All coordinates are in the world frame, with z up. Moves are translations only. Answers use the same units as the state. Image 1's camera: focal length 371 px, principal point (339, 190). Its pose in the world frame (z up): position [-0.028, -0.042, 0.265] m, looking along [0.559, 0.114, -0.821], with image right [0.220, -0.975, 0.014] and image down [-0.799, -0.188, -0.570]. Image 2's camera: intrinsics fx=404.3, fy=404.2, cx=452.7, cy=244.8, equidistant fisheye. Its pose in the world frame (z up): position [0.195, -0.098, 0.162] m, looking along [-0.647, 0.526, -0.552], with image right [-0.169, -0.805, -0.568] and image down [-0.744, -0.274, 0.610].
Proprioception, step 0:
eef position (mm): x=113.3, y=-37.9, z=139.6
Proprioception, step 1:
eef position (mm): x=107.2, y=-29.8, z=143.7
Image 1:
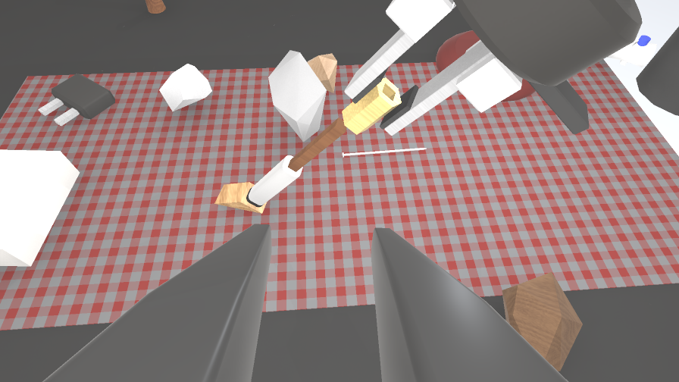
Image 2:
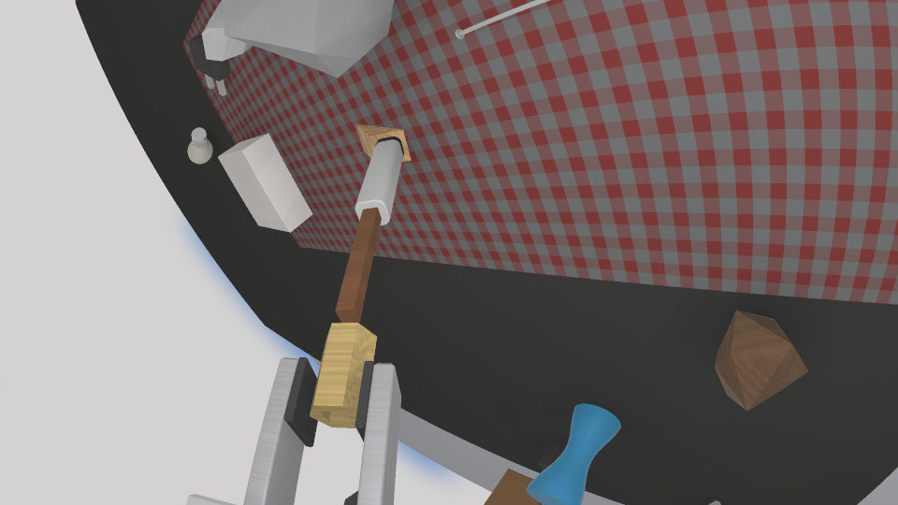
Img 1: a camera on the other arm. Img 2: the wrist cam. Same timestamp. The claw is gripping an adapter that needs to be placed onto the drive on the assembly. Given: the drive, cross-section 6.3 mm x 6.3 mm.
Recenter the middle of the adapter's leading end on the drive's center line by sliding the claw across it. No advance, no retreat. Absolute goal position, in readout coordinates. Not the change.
x=107.9, y=-27.9, z=145.0
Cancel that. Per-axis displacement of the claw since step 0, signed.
x=-6.1, y=8.1, z=4.1
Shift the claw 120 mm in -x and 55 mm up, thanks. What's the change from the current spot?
x=-120.0, y=0.0, z=55.0
